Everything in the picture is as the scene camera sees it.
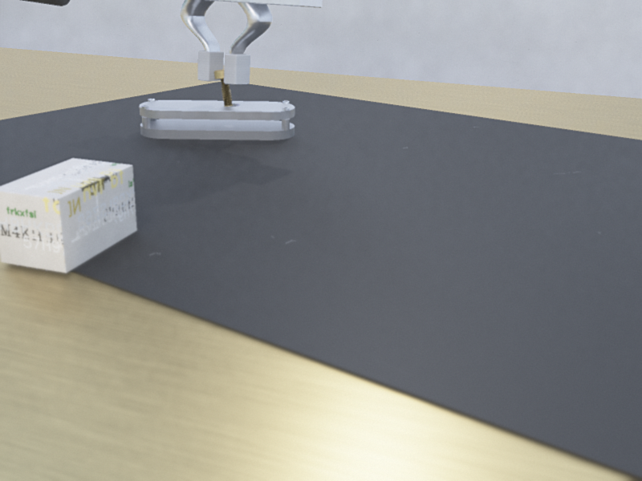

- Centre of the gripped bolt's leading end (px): (228, 106)
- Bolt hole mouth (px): (232, 105)
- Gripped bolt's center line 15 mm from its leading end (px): (224, 81)
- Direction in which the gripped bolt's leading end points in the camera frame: [0.12, 0.95, 0.28]
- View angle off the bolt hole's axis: 79 degrees
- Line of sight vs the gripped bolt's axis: 84 degrees
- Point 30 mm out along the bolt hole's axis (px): (231, 55)

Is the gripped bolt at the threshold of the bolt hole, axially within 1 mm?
Yes
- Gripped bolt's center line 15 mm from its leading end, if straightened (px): (227, 81)
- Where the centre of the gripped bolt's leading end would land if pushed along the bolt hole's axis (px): (228, 106)

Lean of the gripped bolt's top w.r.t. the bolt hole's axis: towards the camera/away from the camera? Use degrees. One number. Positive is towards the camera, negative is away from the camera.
-5

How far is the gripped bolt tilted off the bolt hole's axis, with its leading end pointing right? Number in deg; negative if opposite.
7

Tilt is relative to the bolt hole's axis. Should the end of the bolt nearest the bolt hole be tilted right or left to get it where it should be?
left

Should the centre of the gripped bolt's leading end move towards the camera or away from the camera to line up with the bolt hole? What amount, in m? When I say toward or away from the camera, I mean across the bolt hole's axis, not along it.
Can't tell exactly from this view: probably between 0.0040 m towards and 0.0100 m away. A closer look or another angle would help.

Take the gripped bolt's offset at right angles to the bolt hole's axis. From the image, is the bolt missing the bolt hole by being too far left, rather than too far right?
Yes

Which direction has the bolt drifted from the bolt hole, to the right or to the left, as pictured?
It has drifted to the left.
